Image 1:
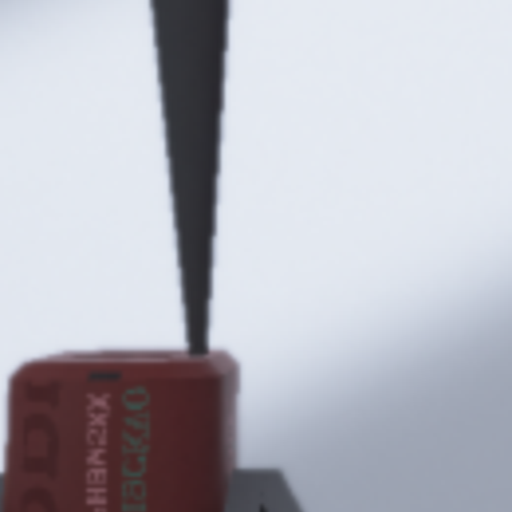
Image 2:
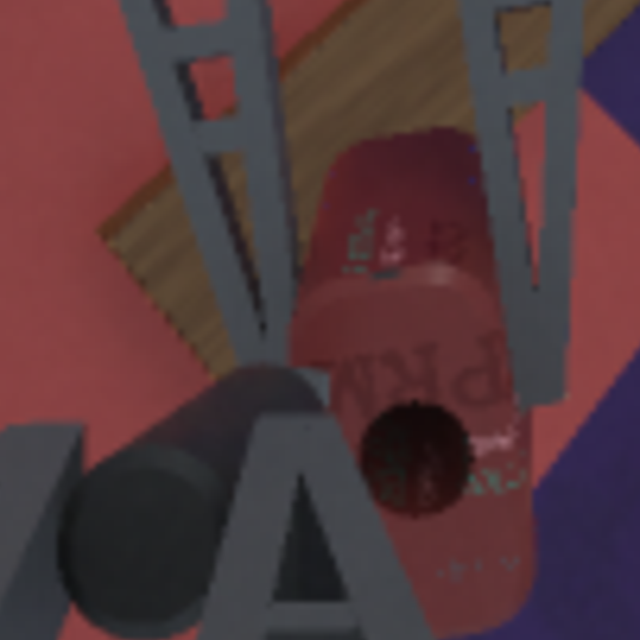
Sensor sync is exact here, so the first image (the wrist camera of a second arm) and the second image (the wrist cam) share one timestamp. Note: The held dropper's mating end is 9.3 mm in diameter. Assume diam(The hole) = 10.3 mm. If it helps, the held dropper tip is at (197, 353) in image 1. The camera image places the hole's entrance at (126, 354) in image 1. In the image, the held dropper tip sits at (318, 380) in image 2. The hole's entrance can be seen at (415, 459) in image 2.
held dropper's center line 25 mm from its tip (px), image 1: (191, 71)
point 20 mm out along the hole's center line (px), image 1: (131, 138)
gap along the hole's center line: 0.4 mm
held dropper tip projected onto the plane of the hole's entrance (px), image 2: (318, 379)
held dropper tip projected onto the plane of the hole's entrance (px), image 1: (197, 357)
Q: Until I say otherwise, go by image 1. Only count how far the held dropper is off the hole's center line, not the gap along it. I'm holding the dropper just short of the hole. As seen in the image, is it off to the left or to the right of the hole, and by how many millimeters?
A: To the right, 6.4 mm
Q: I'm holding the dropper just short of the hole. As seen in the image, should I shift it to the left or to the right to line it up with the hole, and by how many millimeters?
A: To the left, 6.4 mm
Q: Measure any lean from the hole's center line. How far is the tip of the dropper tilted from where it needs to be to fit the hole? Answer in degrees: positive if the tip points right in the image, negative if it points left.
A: +2.1°
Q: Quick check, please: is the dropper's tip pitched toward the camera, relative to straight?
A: No
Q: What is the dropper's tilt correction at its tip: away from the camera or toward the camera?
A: The tip needs 14.2° toward the camera.
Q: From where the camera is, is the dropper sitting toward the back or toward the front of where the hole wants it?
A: front
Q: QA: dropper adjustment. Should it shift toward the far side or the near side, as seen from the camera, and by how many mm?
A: Far side, 9.0 mm
